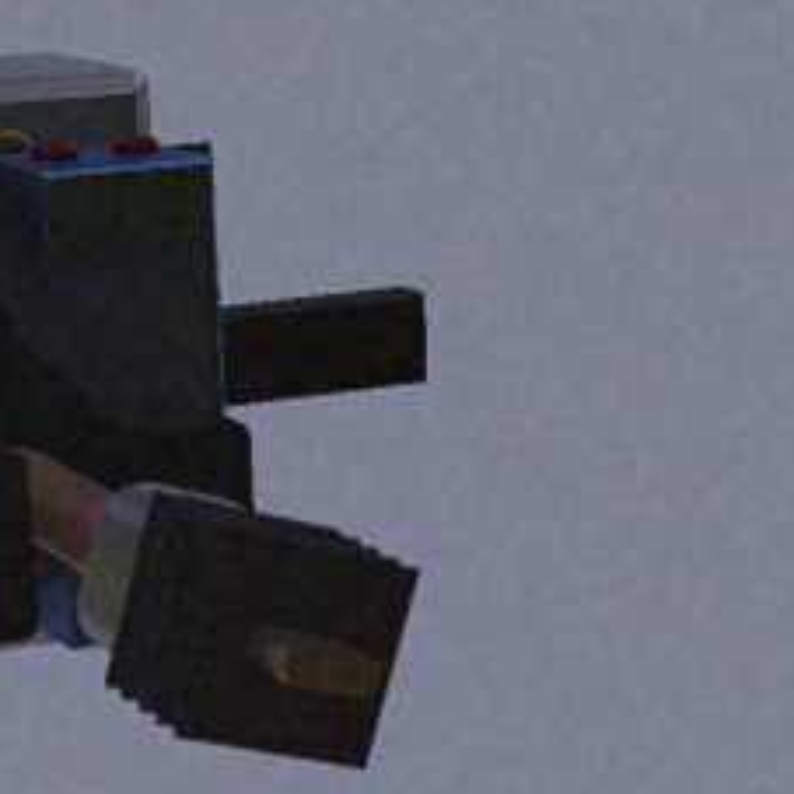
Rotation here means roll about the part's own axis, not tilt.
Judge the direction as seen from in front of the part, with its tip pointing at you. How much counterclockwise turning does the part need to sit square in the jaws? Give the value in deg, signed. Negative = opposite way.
19
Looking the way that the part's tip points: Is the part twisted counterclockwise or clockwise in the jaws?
Counterclockwise
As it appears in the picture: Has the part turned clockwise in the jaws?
Yes
